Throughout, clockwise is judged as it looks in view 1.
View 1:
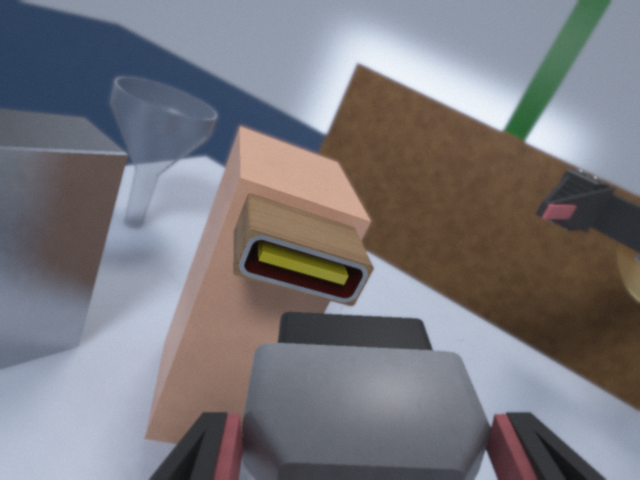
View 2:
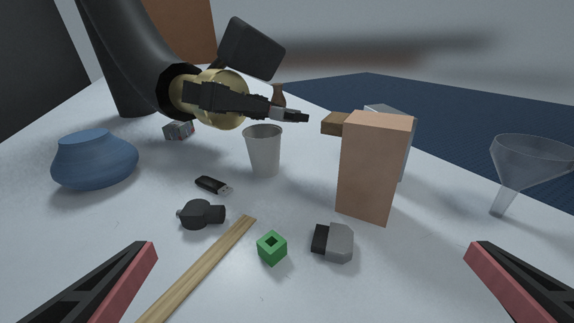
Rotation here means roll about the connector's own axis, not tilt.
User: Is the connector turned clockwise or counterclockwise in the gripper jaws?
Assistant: Clockwise

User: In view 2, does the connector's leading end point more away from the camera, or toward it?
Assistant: Toward
